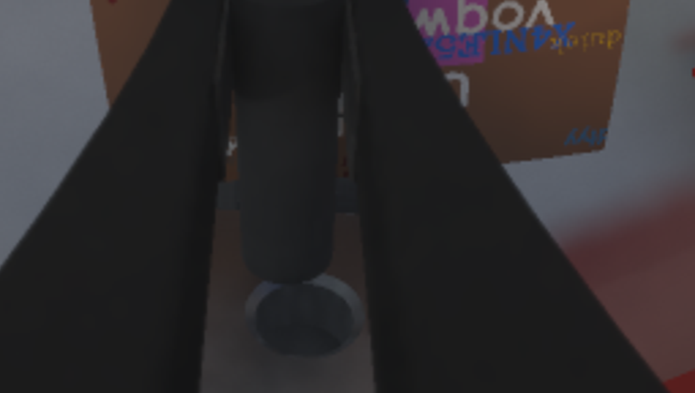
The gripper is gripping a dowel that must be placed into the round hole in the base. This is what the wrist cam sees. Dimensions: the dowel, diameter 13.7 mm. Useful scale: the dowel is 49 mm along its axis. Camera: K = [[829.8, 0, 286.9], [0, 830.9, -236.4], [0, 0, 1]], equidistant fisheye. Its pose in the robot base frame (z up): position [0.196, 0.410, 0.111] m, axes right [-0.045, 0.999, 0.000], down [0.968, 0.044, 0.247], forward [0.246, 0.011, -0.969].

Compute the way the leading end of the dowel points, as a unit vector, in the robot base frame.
[1.00, 0.05, 0.00]

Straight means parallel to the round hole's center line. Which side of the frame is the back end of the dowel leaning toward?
Left

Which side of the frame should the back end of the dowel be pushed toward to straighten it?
Right

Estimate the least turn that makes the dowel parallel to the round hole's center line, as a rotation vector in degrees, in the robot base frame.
[0, 0, -3]

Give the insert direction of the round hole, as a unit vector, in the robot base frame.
[1.00, 0.00, 0.00]

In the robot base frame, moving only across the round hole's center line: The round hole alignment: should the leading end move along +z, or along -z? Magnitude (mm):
6.6 mm +z

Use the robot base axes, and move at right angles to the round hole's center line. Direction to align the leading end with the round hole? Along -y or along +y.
+y

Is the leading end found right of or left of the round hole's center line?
Left

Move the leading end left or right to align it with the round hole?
Right

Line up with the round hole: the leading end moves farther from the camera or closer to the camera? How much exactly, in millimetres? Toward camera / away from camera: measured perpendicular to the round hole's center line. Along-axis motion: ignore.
6.4 mm closer

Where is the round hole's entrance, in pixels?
[304, 313]

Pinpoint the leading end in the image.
[287, 251]

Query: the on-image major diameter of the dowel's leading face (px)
91

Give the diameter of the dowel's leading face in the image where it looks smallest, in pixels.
64

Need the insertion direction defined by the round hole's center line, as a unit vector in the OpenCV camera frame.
[-0.05, 0.97, 0.25]

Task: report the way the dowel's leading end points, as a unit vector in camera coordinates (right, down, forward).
[0.00, 0.97, 0.25]

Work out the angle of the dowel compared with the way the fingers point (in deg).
90

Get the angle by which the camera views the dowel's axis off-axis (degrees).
42

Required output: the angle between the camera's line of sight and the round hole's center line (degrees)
38

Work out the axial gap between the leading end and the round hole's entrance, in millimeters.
7.3

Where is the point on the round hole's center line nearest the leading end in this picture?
[307, 284]

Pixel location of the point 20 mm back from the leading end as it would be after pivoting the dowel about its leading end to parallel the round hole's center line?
[293, 157]

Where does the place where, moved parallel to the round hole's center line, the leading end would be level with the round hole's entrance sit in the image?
[285, 281]
